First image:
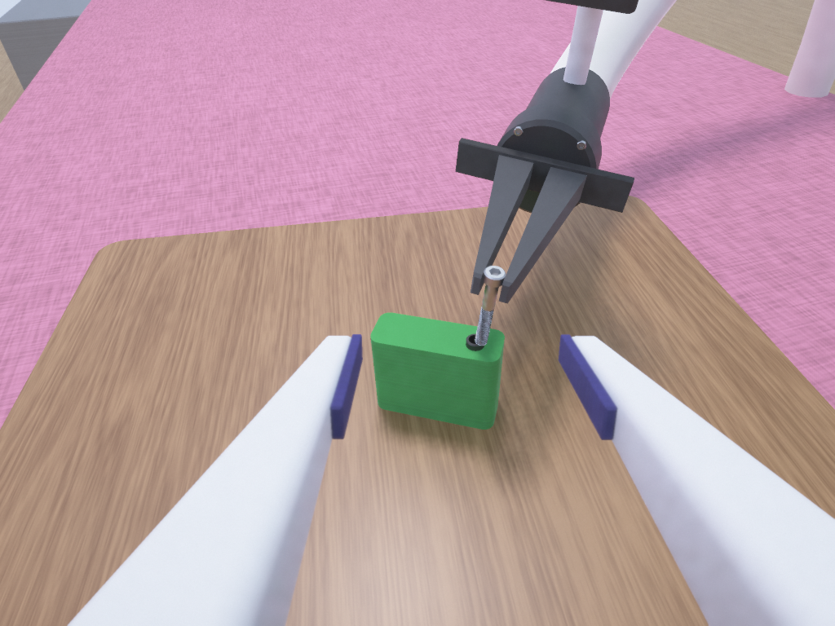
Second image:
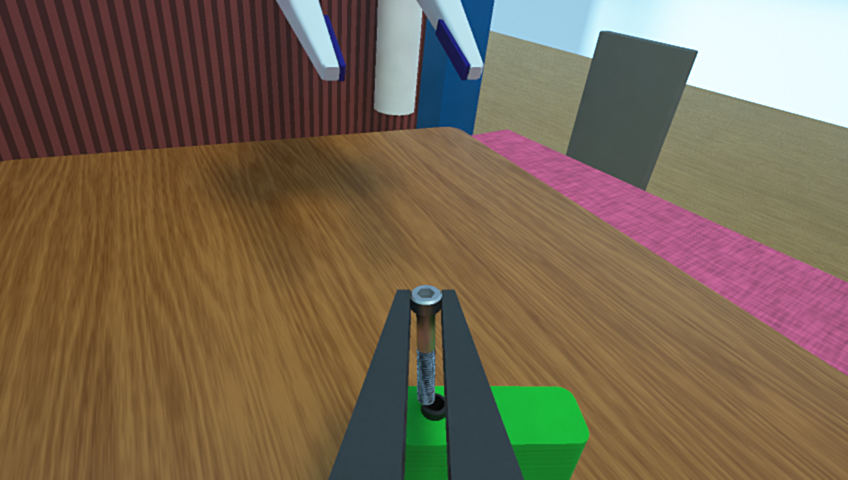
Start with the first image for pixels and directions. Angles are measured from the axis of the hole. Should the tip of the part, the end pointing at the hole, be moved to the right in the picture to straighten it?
Yes
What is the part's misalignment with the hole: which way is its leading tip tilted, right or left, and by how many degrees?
Left, 5 degrees
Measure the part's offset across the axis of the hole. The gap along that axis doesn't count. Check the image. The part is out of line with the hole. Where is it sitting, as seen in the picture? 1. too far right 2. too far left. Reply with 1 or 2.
1
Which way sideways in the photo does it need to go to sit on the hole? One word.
left
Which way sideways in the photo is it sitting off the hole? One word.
right
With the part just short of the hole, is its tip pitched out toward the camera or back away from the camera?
Back away from the camera
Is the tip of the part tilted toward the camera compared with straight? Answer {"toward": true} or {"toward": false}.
{"toward": false}
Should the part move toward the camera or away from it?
away
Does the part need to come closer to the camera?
No.
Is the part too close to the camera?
Yes.
